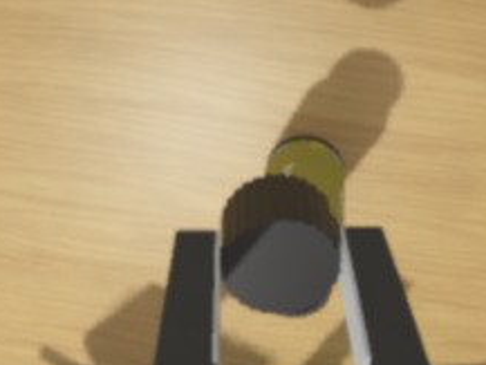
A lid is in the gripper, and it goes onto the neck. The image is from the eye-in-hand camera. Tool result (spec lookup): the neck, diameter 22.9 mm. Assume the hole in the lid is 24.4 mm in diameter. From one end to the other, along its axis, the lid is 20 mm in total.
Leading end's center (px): (276, 220)
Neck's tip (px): (291, 290)
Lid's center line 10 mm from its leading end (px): (278, 244)
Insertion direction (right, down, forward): [0.15, -0.54, 0.83]
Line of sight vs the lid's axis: 35°
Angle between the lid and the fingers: 0°
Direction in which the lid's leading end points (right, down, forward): [0.00, -0.54, 0.84]
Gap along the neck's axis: 10.2 mm
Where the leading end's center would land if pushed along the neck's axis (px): (279, 198)
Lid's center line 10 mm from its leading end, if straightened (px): (272, 244)

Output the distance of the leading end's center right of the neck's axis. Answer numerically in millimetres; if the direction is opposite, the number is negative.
-6.6

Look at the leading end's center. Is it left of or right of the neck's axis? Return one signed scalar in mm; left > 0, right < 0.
+6.6

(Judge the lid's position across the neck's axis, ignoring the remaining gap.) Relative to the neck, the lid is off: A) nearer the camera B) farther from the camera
A

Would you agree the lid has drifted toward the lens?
Yes
